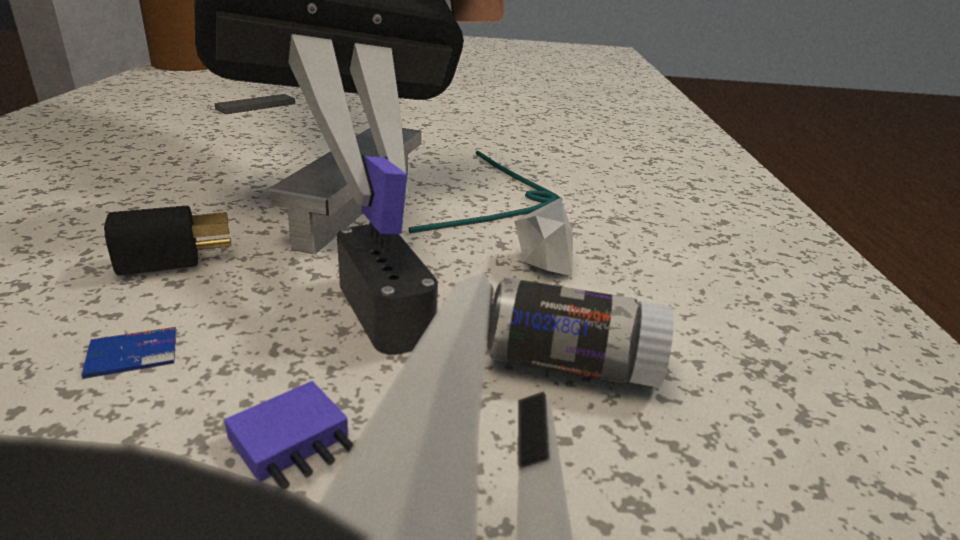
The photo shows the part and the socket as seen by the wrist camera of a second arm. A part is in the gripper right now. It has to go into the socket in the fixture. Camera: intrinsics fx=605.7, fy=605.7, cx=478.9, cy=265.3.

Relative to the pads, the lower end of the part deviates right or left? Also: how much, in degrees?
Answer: 0°

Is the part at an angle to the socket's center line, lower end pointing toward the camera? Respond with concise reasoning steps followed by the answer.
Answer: If it were straight, the part would be seen about 63° from end-on
It's seen about 72° from end-on
Its top leans 72 - 63 = 9° away from the camera, so its lower end points toward the camera
So: Yes

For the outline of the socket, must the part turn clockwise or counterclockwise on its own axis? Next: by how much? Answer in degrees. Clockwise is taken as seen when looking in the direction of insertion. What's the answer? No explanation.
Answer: Counterclockwise, 4°

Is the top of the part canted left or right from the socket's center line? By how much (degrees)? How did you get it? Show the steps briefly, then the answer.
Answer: Lower end at x=378, y=244
30 mm back along its center line: x=384, y=177
If it were straight, that would be at x=377, y=180
The difference has a component of 7.4 px right
At about 2.42 px/mm, that's 7.4 / 2.42 = 3.1 mm
Its top leans asin(3.1 / 30) = 6° that way, so its lower end points left
So: Right, 6°

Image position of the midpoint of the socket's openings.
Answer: x=384, y=263

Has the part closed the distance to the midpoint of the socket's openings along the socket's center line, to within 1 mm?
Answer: No

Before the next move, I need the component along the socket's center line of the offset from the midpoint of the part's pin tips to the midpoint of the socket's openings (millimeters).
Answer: 8.0 mm

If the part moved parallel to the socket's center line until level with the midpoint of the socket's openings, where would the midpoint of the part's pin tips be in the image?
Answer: x=378, y=260
